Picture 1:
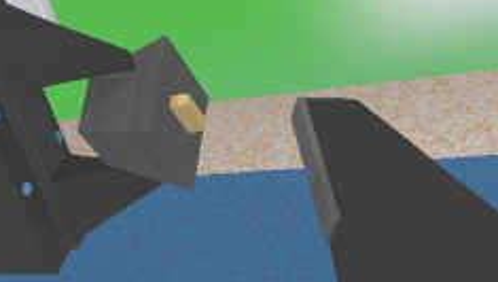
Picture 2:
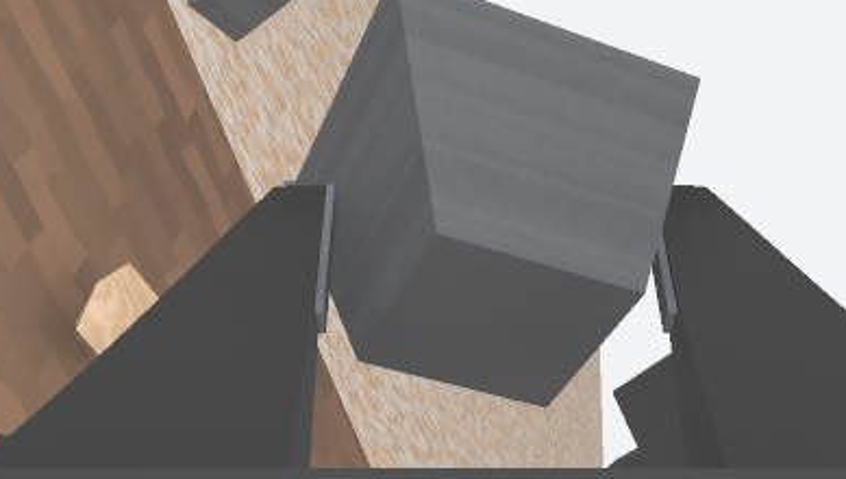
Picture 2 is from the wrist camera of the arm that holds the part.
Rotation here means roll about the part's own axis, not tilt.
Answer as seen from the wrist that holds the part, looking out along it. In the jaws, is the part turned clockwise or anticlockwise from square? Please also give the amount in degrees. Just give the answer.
Clockwise, 23°

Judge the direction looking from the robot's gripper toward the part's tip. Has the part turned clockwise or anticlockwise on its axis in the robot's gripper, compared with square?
Clockwise

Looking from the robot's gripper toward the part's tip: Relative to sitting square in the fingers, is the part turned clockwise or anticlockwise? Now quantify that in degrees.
Clockwise, 23°
